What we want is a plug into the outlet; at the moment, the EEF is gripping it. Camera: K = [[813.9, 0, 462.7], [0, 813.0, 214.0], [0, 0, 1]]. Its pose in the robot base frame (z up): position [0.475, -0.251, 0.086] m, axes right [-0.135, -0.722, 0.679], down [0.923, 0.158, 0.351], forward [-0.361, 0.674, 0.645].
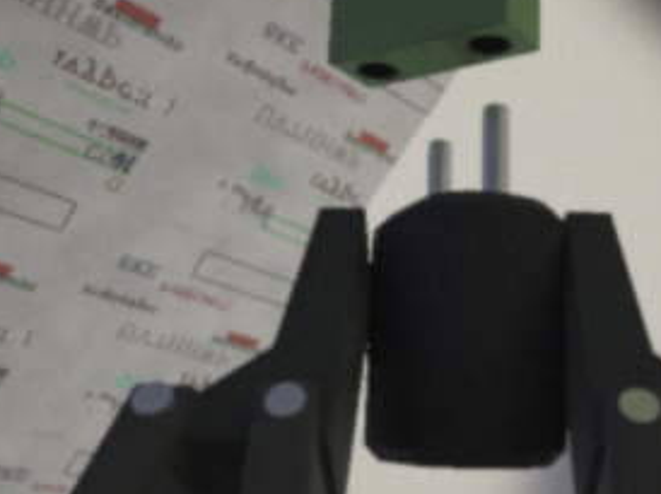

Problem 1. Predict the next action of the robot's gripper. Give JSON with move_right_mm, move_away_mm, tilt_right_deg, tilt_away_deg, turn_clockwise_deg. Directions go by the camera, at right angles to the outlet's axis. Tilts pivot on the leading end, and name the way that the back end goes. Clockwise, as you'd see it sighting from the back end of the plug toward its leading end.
{"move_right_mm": -5.6, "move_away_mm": -17.0, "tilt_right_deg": 0, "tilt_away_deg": 0, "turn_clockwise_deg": 32}
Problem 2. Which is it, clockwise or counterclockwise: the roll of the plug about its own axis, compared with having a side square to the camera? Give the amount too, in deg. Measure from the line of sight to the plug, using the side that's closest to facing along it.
Clockwise, 28°
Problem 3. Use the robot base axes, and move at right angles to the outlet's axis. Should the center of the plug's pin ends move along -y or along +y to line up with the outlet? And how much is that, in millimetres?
-y, 8.1 mm
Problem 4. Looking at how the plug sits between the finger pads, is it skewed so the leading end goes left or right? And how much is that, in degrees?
0°
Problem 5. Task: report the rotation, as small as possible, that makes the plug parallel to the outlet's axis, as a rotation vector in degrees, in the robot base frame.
[0, 0, 0]
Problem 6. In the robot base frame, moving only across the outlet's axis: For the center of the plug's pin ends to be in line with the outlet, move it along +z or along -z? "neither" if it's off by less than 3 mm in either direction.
-z
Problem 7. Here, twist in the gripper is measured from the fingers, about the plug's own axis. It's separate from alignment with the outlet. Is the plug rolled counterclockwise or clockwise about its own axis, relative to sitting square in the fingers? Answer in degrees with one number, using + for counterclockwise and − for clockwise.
-28
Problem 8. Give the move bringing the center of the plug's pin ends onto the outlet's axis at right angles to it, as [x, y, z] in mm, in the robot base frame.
[2.7, -8.1, -15.8]
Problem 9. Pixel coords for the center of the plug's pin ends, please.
(466, 125)
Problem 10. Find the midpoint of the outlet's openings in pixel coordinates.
(431, 58)
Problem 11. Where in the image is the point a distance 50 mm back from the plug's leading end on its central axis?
(461, 441)
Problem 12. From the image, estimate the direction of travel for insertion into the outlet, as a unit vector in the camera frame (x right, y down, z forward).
[0.02, -0.97, 0.25]
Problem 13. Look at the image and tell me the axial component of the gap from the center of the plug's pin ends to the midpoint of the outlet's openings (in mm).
3.7 mm
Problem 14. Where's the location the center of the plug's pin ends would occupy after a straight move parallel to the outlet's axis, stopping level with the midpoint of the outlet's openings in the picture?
(467, 104)
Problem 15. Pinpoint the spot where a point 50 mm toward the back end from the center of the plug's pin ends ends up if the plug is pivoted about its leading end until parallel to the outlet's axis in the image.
(461, 441)
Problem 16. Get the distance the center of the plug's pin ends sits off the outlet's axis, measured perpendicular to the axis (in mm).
17.9 mm
